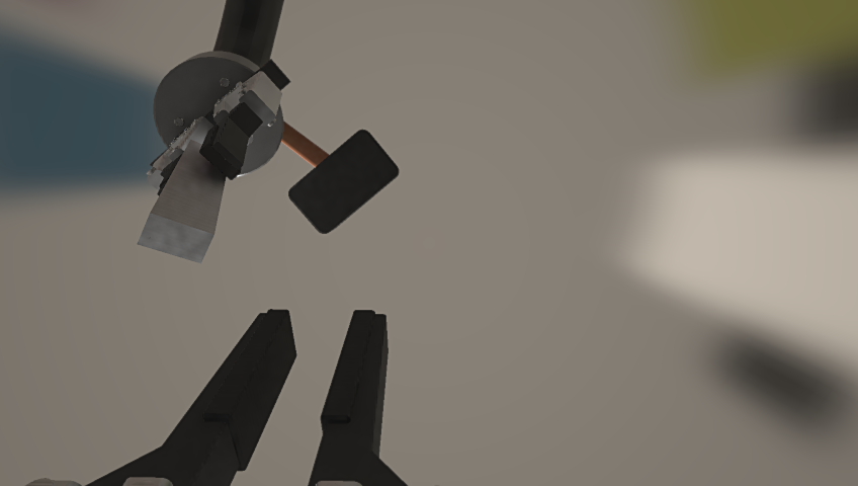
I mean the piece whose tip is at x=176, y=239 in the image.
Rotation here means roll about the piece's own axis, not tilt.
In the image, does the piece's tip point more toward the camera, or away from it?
Toward

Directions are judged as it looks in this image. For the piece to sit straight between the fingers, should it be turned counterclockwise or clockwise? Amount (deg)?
Clockwise, 22°
